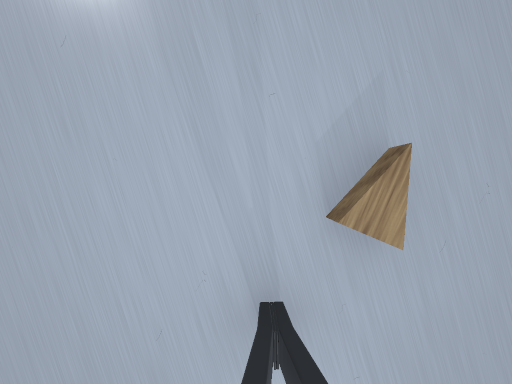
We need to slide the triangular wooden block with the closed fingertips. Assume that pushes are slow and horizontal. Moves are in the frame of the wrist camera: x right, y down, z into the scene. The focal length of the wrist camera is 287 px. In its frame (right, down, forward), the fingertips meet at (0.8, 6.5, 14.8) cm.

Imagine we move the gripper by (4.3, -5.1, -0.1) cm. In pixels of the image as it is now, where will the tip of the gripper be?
(356, 220)

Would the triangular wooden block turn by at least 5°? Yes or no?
No
